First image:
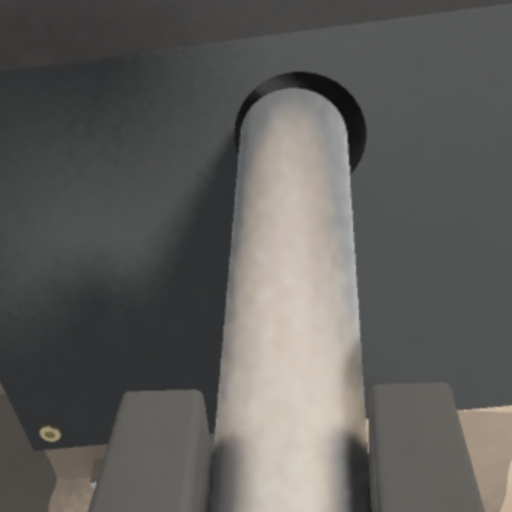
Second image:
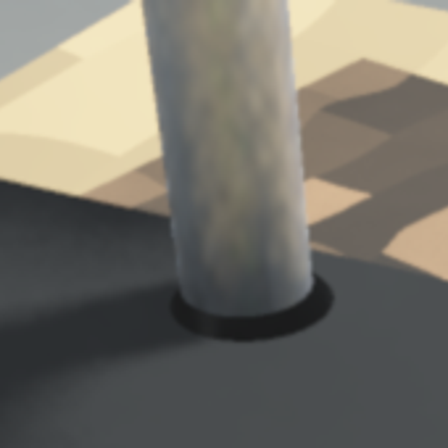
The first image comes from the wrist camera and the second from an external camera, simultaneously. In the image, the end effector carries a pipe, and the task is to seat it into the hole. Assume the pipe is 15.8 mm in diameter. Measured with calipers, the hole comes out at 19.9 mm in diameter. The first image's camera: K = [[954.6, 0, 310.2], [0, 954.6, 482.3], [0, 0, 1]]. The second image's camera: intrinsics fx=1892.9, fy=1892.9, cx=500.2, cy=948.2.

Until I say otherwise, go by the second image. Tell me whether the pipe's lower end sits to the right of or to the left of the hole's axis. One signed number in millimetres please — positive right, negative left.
0

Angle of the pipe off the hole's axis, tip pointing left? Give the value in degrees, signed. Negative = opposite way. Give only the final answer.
0

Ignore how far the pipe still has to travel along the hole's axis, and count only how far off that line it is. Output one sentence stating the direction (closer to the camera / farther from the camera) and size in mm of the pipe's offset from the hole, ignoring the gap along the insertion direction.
The pipe is 1 mm farther from the camera.

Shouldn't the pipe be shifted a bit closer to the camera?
Yes
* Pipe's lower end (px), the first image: [293, 140]
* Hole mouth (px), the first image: [300, 137]
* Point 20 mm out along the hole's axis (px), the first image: [300, 210]
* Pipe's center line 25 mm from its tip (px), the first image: [292, 235]
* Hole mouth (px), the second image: [252, 301]
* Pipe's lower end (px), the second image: [246, 284]
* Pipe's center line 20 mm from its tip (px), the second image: [227, 117]
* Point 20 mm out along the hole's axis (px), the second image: [234, 135]
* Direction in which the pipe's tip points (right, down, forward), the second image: [0.01, 0.69, 0.72]
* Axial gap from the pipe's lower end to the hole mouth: 2 mm
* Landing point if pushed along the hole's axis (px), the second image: [247, 297]
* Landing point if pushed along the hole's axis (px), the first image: [293, 134]

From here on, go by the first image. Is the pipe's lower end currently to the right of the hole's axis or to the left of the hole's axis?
Left

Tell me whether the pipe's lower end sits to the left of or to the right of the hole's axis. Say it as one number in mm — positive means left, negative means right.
1
